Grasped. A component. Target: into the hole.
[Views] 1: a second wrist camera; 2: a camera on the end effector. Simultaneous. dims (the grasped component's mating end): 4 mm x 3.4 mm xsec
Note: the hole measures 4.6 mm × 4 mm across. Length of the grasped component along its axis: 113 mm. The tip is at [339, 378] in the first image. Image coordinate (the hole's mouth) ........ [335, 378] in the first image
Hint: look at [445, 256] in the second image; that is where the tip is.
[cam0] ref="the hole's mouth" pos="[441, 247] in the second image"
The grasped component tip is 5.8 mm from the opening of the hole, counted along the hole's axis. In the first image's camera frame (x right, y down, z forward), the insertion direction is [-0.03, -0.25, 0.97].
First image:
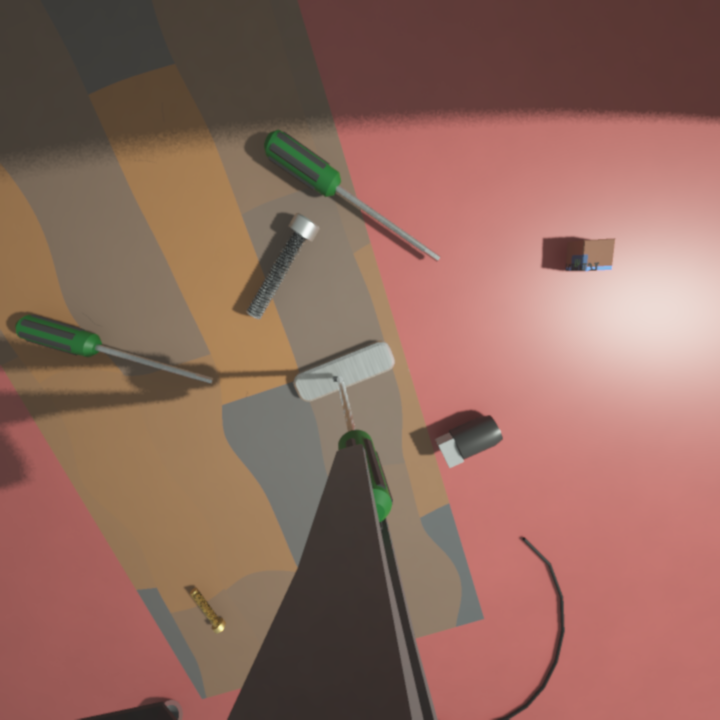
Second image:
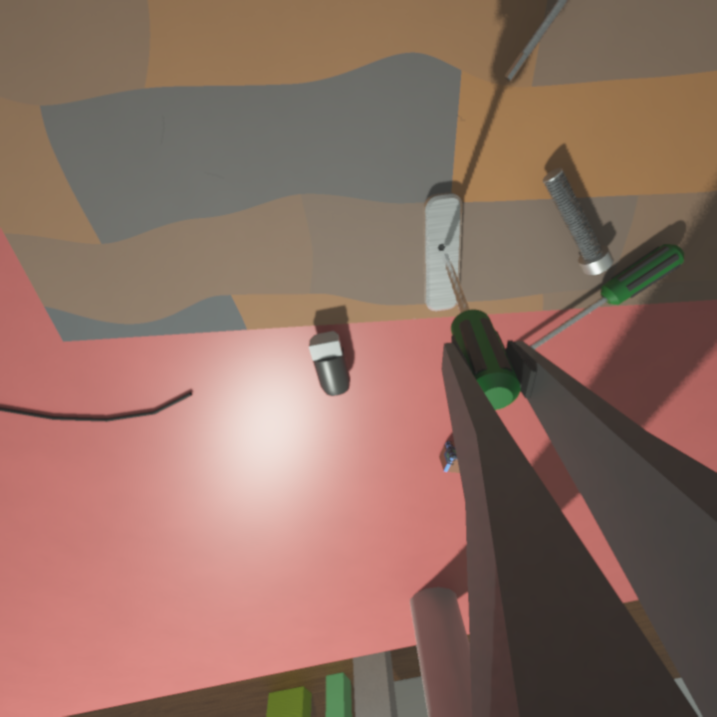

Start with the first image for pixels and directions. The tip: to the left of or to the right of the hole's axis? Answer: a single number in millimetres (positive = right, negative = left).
2.7

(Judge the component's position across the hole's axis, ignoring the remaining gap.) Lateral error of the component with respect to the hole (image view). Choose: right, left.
Right
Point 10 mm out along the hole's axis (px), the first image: [334, 383]
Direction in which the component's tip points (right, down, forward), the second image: [0.06, -0.59, 0.80]
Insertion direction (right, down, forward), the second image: [-0.06, -0.53, 0.85]
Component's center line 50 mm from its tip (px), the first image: [349, 418]
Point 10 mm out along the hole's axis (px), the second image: [446, 252]

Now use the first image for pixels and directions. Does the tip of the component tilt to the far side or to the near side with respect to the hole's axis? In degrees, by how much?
Near side, 5°

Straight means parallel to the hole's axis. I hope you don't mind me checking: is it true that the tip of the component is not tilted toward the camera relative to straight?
No
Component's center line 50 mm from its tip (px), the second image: [460, 298]

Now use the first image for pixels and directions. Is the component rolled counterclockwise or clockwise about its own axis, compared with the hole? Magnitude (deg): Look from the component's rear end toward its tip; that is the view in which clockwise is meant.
Hard to tell from this view: somewhere between 33° clockwise and 2° counterclockwise. A closer look or another angle would help.
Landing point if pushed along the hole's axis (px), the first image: [340, 376]
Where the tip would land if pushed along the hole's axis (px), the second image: [442, 253]

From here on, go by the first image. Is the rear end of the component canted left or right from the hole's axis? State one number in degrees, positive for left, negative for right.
-7

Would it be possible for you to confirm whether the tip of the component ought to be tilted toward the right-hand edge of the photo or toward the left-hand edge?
It ought to be tilted toward the right-hand edge.

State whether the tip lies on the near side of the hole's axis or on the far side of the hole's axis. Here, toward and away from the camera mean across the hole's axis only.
Near side
